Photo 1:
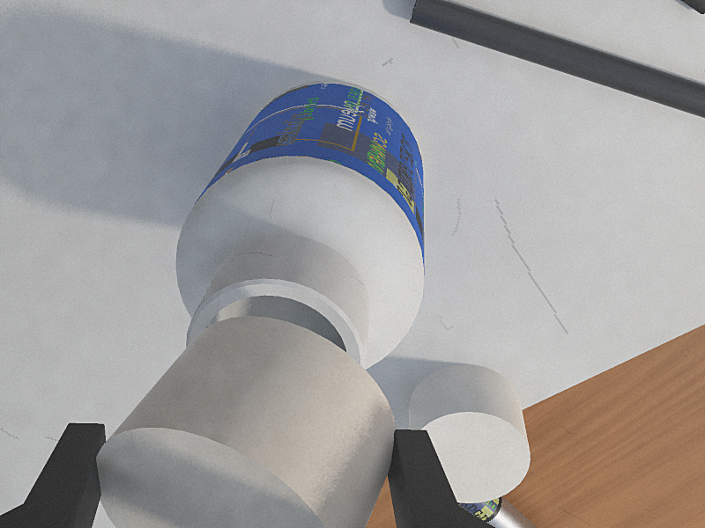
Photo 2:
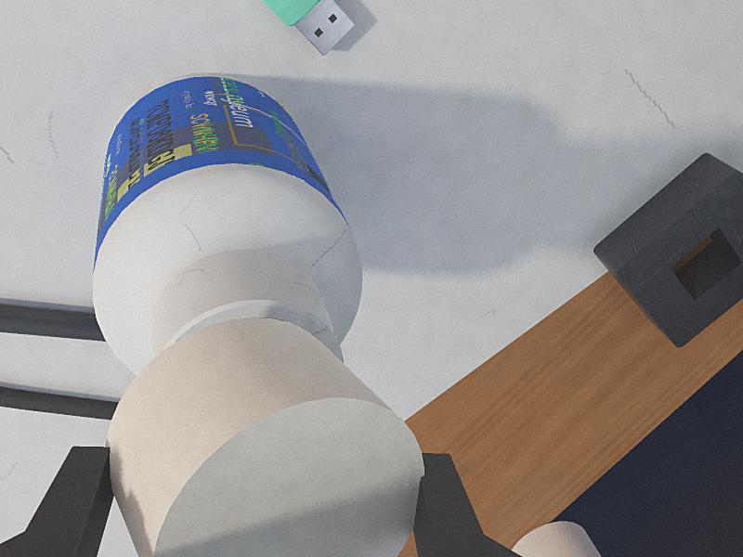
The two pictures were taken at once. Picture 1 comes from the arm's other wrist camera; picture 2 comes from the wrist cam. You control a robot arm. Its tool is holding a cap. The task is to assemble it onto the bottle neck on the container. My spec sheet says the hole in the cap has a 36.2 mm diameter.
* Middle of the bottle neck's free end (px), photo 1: [274, 359]
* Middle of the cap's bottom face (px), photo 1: [286, 409]
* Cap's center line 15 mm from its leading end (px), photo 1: [248, 473]
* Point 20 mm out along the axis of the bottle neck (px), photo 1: [252, 428]
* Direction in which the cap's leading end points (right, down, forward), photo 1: [0.35, -0.52, 0.78]
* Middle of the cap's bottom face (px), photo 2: [232, 430]
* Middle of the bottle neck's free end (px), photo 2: [251, 383]
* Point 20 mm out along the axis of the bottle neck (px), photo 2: [266, 459]
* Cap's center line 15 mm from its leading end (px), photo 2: [268, 482]
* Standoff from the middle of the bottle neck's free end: 13.2 mm
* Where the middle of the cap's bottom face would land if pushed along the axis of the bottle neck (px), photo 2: [225, 381]
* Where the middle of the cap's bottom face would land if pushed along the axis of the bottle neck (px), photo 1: [298, 365]
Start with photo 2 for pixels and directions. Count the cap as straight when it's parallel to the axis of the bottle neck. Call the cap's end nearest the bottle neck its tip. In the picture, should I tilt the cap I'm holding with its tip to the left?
No
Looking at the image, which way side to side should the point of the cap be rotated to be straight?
Right
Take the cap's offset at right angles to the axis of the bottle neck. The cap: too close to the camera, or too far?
Too close
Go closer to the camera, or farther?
Farther.
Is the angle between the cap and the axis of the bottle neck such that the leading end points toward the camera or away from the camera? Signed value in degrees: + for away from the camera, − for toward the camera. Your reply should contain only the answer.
+5
